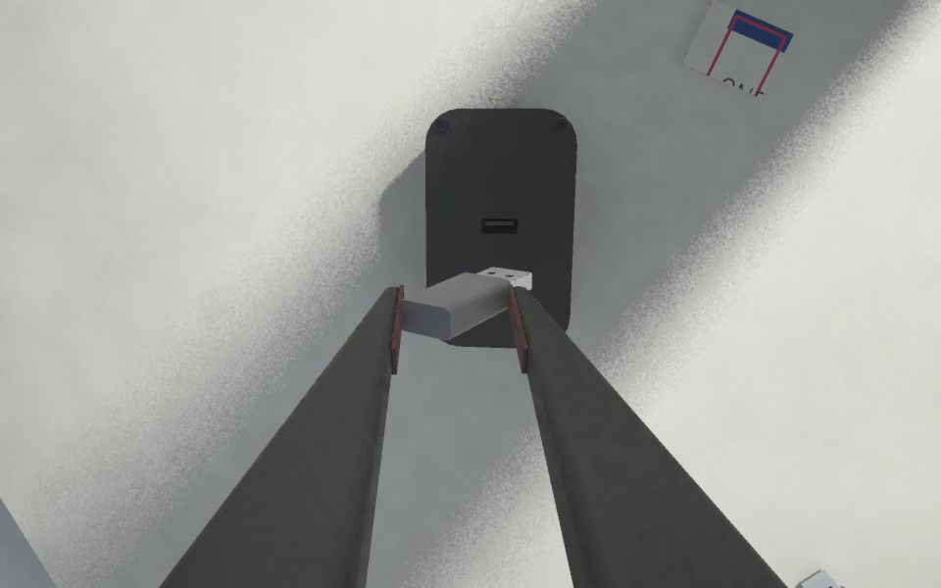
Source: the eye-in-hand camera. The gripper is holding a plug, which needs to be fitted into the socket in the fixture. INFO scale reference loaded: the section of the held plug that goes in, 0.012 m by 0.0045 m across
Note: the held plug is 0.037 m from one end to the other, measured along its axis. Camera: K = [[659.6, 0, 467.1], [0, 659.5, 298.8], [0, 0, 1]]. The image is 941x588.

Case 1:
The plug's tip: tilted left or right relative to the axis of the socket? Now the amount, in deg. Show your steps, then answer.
Tip at x=511, y=277
30 mm back along its center line: x=443, y=310
If it were straight, that would be at x=507, y=303
The difference has a component of 65.2 px left
At about 4.51 px/mm, that's 65.2 / 4.51 = 14.5 mm
Its tail end leans asin(14.5 / 30) = 29° that way, so its tip points right
Answer: 29 degrees right
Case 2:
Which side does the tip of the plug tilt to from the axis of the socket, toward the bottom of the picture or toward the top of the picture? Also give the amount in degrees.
5 degrees up
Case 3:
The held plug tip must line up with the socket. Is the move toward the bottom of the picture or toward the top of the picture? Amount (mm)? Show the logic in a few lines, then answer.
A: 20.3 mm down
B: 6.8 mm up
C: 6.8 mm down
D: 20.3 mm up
Tip at x=511, y=277, socket at x=499, y=226
Gap along the axis ≈ 57.6 mm
Pushed straight in, it lands at x=516, y=246
Its miss has a component of 19.7 px toward the bottom of the picture
Scale that way ≈ 2.89 px/mm
Offset = 19.7 / 2.89 = 6.8 mm
Answer: B
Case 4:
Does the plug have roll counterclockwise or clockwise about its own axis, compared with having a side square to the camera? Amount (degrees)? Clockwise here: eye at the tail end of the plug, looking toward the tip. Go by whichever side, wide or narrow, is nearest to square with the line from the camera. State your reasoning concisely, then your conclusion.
Across its tip, its midline runs from x=511, y=269 to x=511, y=285
Square to the camera, that would run from x=508, y=269 to x=515, y=285
So it's rolled about 30° clockwise
Answer: 30 degrees clockwise
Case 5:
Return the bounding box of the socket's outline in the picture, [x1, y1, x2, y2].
[480, 218, 517, 234]
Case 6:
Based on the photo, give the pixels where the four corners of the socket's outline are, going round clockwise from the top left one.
x=480, y=218, x=517, y=218, x=517, y=234, x=480, y=233
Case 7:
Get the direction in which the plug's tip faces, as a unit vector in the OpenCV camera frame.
[0.56, -0.27, 0.78]
